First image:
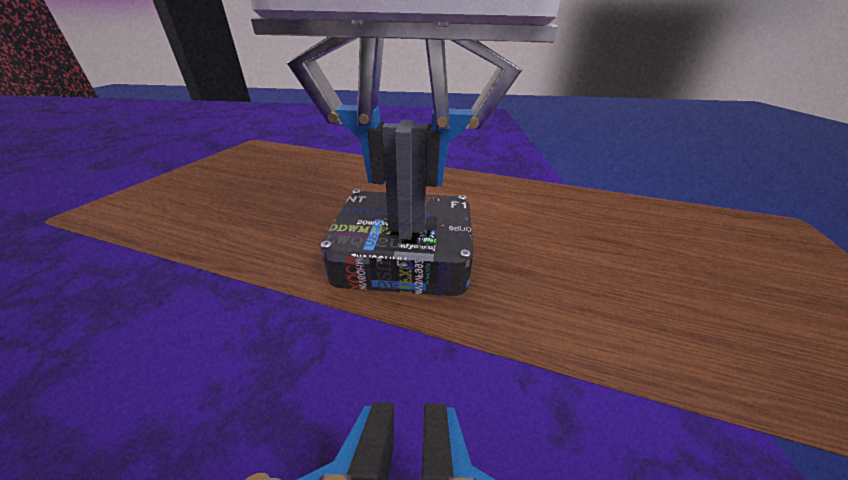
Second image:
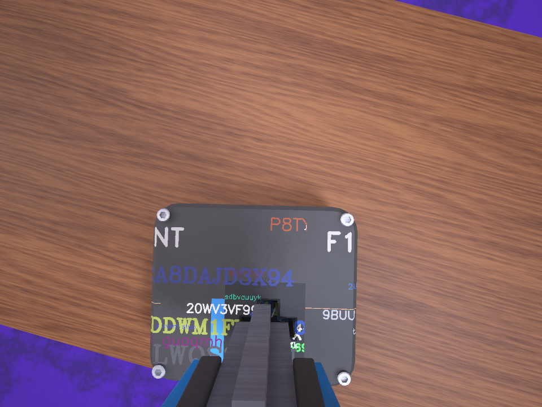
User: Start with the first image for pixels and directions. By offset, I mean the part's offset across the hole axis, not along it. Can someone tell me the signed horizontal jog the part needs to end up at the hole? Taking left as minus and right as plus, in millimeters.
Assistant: +2.4 mm

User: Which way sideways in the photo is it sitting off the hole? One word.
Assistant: left

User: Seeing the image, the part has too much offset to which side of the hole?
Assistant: The left
